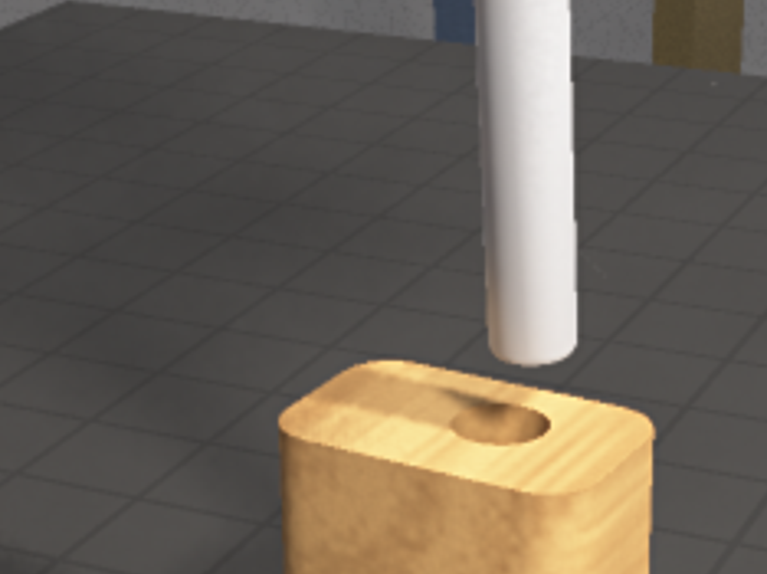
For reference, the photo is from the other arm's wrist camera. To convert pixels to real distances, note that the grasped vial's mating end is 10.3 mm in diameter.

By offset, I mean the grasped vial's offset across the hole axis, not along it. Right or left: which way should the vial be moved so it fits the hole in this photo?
left
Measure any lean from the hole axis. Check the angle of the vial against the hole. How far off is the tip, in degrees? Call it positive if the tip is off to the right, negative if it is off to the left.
+2°
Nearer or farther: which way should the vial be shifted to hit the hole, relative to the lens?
Farther
